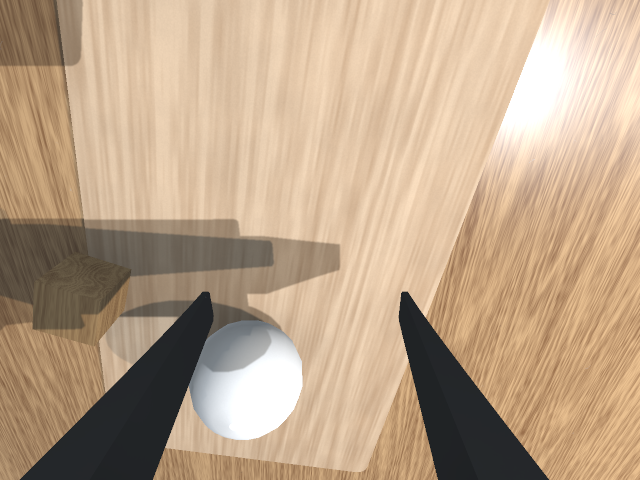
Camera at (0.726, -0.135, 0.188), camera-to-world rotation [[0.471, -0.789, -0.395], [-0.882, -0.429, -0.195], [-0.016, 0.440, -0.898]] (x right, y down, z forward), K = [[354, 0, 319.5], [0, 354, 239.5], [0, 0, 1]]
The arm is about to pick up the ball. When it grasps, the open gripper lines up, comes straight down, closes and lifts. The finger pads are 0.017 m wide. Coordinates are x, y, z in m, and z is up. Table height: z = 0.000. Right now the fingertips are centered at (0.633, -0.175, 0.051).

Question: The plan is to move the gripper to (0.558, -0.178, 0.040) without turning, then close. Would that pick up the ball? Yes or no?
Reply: Yes

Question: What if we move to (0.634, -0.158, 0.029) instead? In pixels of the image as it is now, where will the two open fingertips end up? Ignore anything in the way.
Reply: (194, 264) and (365, 264)

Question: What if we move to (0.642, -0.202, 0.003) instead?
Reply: (282, 264) and (431, 264)

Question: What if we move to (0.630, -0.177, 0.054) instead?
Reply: (212, 314) and (401, 315)

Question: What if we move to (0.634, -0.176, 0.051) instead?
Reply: (214, 304) and (402, 304)
